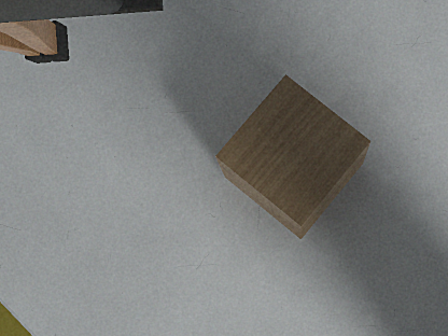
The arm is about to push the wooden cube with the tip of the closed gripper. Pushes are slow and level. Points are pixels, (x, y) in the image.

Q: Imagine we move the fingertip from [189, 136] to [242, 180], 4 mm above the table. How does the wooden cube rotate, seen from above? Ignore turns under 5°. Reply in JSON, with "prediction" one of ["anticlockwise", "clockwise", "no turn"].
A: {"prediction": "anticlockwise"}
